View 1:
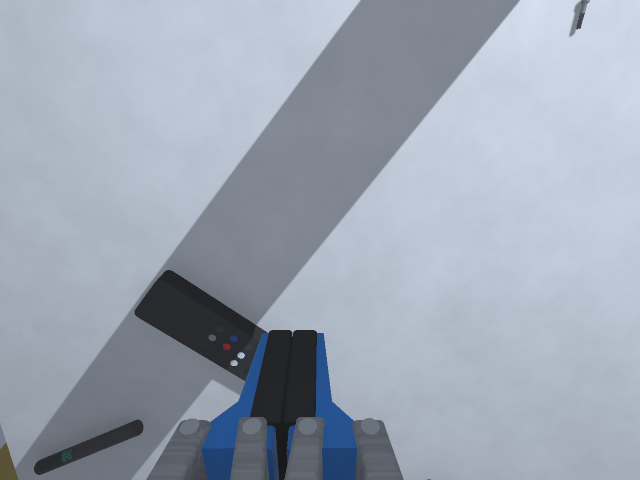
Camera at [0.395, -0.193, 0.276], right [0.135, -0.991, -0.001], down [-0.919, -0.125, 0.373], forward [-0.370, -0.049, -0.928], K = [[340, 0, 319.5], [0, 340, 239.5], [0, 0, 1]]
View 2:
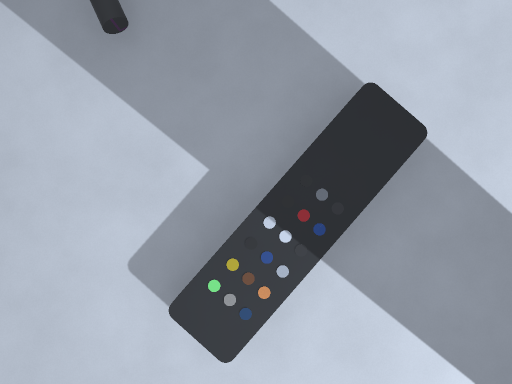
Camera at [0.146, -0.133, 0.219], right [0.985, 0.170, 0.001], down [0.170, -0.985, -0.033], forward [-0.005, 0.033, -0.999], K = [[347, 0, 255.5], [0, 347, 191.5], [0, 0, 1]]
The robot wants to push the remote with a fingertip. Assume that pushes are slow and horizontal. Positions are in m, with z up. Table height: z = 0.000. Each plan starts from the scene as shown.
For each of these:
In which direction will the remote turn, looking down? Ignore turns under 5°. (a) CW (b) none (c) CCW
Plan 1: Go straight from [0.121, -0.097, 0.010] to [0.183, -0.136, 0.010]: a
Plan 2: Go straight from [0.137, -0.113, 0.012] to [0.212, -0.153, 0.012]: a
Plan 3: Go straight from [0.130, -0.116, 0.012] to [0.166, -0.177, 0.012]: c
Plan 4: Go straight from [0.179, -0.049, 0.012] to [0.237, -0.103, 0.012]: a
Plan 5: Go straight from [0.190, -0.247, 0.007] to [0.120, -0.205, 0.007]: a
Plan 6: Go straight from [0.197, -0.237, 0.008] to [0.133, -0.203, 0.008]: a
